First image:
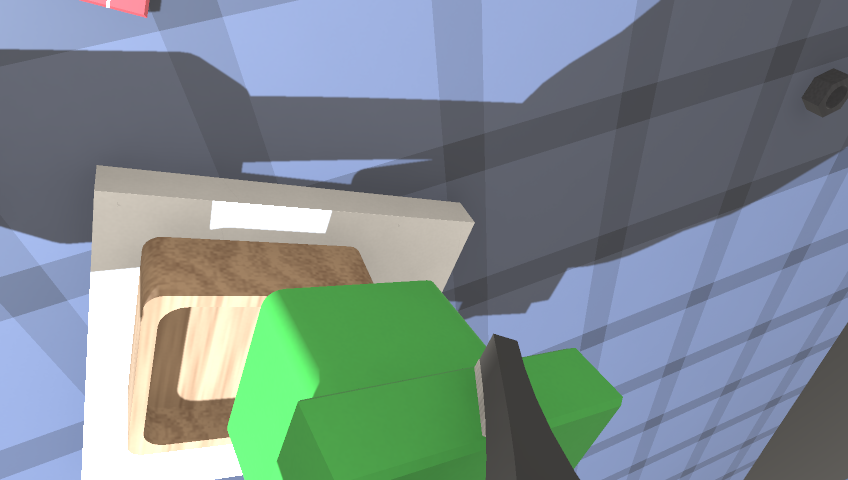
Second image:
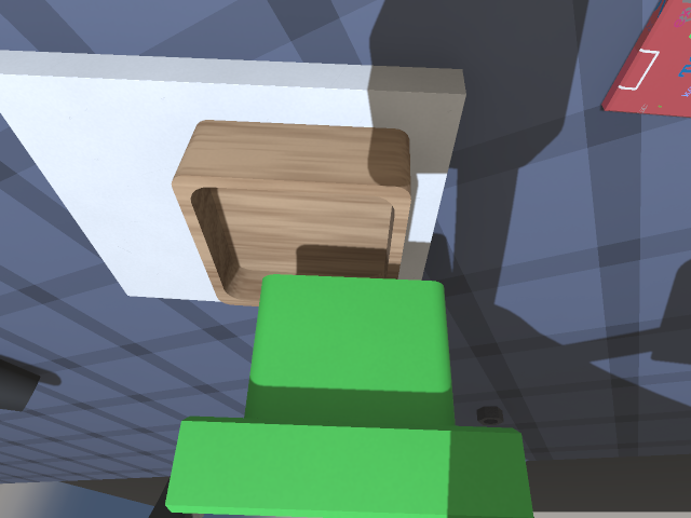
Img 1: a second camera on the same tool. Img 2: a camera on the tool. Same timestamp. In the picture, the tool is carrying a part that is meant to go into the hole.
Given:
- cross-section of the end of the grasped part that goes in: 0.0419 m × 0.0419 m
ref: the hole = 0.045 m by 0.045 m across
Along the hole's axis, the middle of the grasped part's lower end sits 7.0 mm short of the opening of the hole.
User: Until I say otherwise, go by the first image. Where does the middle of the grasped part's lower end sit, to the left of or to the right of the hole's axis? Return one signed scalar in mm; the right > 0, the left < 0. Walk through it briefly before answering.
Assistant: Leading end at (334, 356), hole at (256, 377)
Gap along the axis ≈ 7.0 mm
Pushed straight in, it lands at (327, 334)
Its miss has a component of 79.6 px to the right
Scale that way ≈ 4.42 px/mm
Offset = 79.6 / 4.42 = 18.0 mm
So: 18.0
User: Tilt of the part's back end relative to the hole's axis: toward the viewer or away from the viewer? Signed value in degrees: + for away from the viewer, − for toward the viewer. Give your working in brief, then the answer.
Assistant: Leading end at (334, 356)
30 mm back along its center line: (397, 467)
If it were straight, that would be at (374, 476)
The difference has a component of 1.4 px away from the viewer
At about 2.58 px/mm, that's 1.4 / 2.58 = 0.5 mm
Its back end leans asin(0.5 / 30) = 1° that way, so its leading end points toward the viewer
So: 1
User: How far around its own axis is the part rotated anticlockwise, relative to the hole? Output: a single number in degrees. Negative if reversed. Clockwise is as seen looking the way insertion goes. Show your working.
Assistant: Across its leading end, its midline runs from (243, 370) to (409, 345)
Matched to the hole, that would run from (242, 372) to (410, 343)
So it's rolled about 2° clockwise
So: -2
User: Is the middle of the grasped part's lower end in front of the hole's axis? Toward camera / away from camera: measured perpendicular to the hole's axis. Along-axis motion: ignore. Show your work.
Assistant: The first image: leading end at (334, 356), hole at (256, 377)
The second image: leading end at (350, 312), hole at (298, 256)
Let g be the gap along the axis, d the offset away from the first image's camera, and s the offset to the right in the first image
s ≈ 18.0 mm
In the first image it looks -0.1 mm out along the axis: 0.78 g + 0.62 d - 0.05 s = -0.1
In the second image it looks 15.9 mm across the axis (right is positive): -0.85 d + 0.53 s = 15.9
Solving: g = 7.0 mm, d = -7.5 mm
So: yes
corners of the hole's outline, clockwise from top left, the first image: (160, 307), (371, 306), (324, 426), (141, 447)
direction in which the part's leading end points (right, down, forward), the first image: [-0.50, -0.57, 0.65]
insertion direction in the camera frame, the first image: [-0.36, -0.60, 0.71]
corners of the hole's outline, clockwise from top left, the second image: (184, 185), (397, 197), (382, 309), (227, 299)
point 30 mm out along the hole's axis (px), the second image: (279, 369)
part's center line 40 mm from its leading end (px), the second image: (345, 481)
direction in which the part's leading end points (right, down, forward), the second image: [0.03, -0.88, 0.48]
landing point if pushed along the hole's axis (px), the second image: (351, 290)
